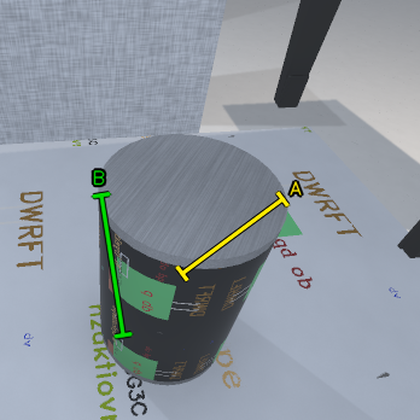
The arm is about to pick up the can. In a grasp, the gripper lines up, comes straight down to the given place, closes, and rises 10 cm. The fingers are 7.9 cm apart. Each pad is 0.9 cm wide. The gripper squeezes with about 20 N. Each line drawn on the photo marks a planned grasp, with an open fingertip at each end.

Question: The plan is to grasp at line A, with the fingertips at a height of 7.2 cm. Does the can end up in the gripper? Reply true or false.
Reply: false
